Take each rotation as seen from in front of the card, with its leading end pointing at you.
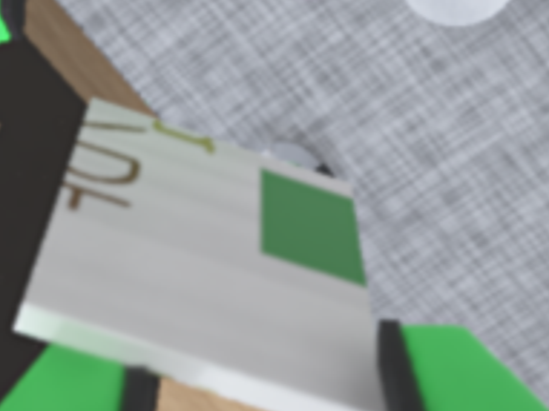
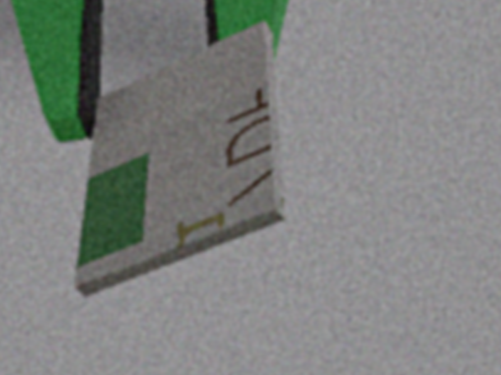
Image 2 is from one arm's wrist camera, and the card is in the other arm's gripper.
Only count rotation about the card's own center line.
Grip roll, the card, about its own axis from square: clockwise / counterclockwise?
counterclockwise

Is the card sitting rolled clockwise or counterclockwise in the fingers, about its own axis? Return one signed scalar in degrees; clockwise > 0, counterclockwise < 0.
-19.5
